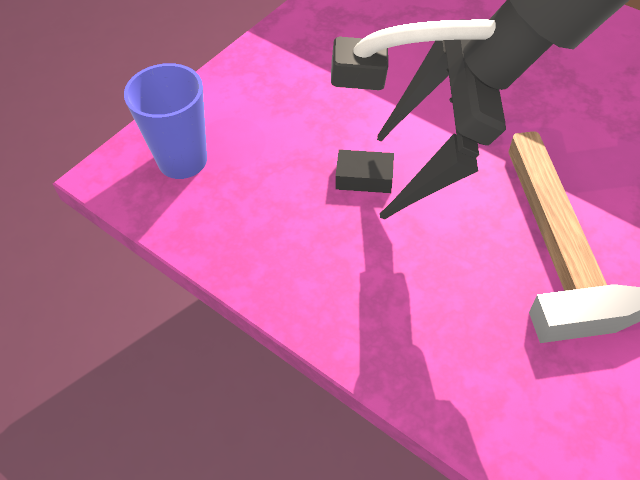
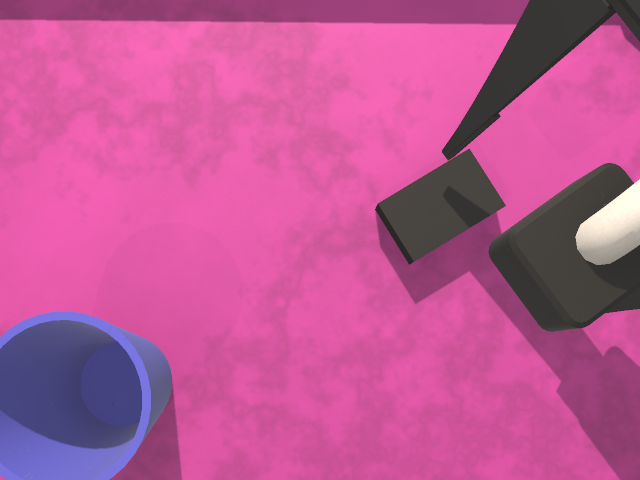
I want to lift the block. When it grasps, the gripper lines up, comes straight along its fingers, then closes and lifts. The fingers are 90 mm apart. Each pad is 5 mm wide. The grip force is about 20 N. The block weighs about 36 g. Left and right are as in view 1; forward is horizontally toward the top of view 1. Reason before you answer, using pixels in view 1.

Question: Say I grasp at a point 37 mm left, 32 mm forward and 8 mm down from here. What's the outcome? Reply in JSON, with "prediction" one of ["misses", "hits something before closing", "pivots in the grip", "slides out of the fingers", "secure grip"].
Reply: Open fingertips: (340, 192) and (340, 124)
Their height above the table: 29 mm
Way in: clear.
Between the pads: nothing. They close 8 mm short of it.
Answer: {"prediction": "misses"}
